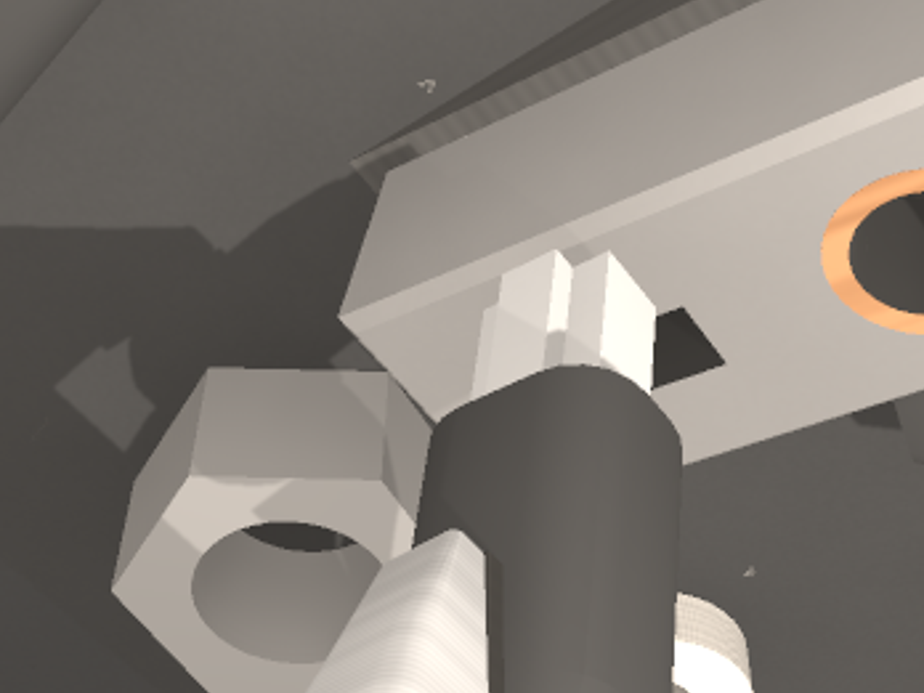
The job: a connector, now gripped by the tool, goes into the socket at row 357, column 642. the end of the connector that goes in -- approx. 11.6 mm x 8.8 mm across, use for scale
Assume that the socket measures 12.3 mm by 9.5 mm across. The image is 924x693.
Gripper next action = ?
Tilt the connector's tail end 5° to the left and 3° away from the viewer, pivoting on its tip. Shift the connector 6.6 mm to the right and 11.5 mm away from the viewer. Then push it straight in.
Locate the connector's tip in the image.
[569, 306]
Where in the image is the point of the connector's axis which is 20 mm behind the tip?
[549, 495]
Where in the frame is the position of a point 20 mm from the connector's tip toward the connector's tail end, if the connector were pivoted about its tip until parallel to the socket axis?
[525, 500]
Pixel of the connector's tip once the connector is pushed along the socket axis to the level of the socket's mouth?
[584, 242]
